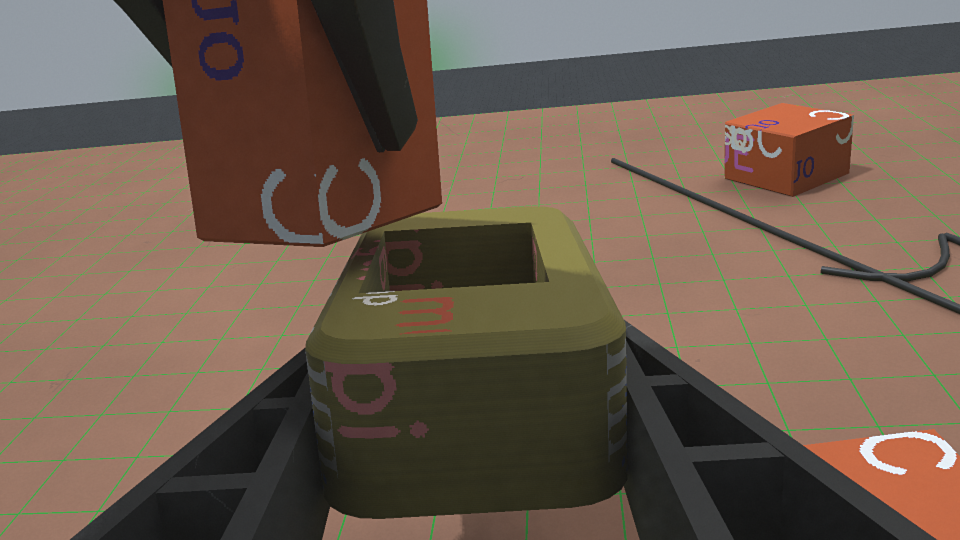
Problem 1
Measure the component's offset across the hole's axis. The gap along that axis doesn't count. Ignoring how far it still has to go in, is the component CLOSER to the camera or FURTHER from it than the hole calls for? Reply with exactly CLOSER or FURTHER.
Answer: FURTHER

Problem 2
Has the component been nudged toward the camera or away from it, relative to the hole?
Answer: Away from it

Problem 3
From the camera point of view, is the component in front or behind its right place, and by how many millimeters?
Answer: Behind, 5 mm

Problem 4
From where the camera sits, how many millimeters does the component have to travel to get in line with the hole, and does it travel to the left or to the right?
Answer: 19 mm, to the right

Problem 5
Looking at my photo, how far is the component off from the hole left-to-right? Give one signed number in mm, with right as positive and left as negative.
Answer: -19 mm

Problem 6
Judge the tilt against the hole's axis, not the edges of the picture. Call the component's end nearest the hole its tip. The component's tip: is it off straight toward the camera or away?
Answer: Toward, by 3°.
